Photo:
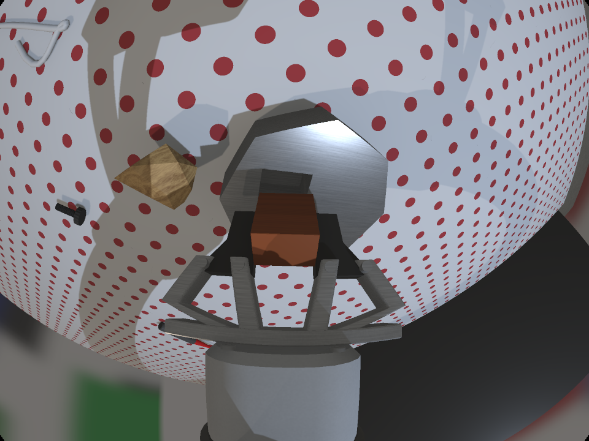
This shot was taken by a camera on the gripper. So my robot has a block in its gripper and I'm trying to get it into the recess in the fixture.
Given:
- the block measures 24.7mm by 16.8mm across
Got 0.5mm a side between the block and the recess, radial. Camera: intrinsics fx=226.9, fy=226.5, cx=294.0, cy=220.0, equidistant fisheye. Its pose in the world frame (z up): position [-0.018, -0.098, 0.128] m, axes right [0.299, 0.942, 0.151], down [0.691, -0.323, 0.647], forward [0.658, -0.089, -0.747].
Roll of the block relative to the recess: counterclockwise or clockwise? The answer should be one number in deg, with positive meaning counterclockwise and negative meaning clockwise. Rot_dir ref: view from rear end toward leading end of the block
+9
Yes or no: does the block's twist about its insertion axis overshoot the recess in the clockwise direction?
No
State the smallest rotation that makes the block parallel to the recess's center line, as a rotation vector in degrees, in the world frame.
[-6, 7, 0]
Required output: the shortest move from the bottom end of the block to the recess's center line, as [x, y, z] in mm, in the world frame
[-3.7, 2.3, 0.0]
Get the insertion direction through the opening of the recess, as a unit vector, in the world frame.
[0.00, 0.00, -1.00]
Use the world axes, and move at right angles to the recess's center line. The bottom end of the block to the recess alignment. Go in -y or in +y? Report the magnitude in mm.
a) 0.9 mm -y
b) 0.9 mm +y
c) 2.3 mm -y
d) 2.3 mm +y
d
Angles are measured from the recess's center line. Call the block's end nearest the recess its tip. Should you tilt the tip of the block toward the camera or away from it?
toward
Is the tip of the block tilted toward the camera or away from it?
away
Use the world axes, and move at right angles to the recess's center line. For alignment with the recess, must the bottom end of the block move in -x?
Yes
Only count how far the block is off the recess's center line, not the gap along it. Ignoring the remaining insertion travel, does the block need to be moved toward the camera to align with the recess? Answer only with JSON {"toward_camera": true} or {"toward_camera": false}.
{"toward_camera": true}
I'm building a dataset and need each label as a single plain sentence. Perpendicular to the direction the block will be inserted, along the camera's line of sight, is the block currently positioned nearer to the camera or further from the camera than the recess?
It is positioned further from the camera.
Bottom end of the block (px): (285, 208)
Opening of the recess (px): (284, 186)
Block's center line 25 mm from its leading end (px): (284, 243)
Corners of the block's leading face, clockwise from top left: (259, 192), (313, 194), (310, 223), (260, 221)
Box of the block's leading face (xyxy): [259, 192, 313, 223]
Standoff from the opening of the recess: 12.6 mm
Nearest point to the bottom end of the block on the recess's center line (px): (287, 201)
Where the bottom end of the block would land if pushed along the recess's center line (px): (282, 193)
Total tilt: 9°
